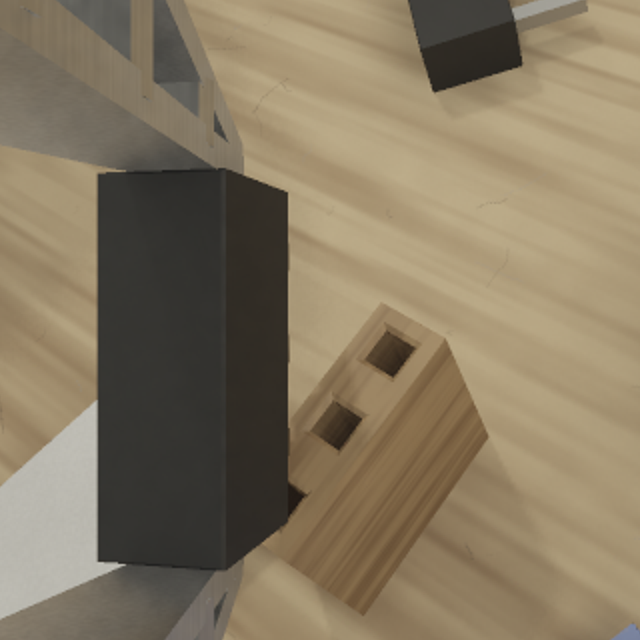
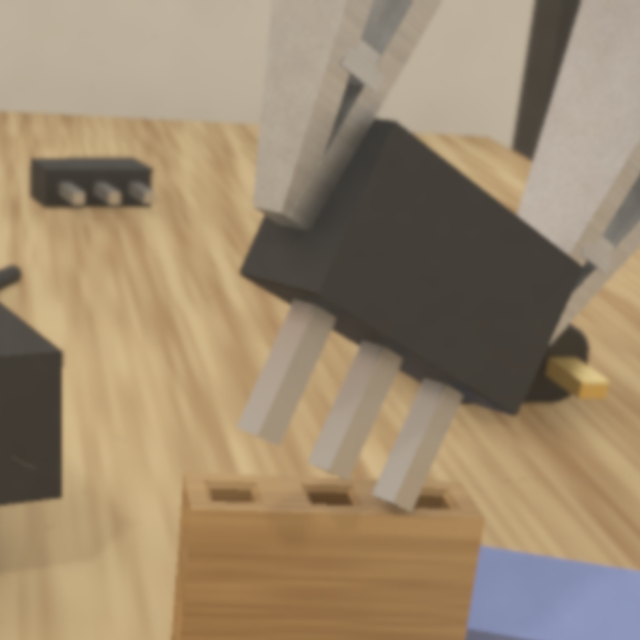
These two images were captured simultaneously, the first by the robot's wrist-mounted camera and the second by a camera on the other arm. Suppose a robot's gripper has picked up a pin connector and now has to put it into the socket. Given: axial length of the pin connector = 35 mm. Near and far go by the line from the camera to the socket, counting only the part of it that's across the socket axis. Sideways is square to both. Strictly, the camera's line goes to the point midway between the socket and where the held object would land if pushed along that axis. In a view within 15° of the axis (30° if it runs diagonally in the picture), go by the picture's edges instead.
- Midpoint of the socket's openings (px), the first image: (334, 422)
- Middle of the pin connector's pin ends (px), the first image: (276, 349)
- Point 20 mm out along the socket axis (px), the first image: (281, 357)
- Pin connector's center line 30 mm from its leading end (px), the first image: (179, 365)
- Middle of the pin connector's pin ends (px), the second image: (327, 471)
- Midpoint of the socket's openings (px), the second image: (331, 494)
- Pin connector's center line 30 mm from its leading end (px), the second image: (437, 228)
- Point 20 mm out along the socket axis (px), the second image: (350, 335)
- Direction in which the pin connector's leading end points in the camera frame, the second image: [-0.41, 0.91, 0.03]
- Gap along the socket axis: 7 mm
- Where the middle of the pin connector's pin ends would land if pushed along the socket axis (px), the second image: (321, 527)
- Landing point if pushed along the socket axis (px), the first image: (294, 371)

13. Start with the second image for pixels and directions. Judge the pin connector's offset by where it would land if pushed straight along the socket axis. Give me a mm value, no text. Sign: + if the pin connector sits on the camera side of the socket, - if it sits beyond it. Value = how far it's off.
10

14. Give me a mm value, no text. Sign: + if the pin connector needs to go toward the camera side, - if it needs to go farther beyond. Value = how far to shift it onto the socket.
-10

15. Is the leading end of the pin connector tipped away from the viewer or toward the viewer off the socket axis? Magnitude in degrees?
Toward, 24 deg

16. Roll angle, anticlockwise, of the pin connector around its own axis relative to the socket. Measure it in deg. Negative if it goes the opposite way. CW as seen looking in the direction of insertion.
31

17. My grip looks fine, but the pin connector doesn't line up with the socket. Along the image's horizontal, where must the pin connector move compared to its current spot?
To the right of it.

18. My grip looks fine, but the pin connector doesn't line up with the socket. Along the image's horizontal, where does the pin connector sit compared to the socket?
To the left of it.

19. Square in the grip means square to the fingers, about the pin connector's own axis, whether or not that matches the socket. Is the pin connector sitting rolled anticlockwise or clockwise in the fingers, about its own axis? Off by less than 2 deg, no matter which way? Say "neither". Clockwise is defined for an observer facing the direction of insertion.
neither
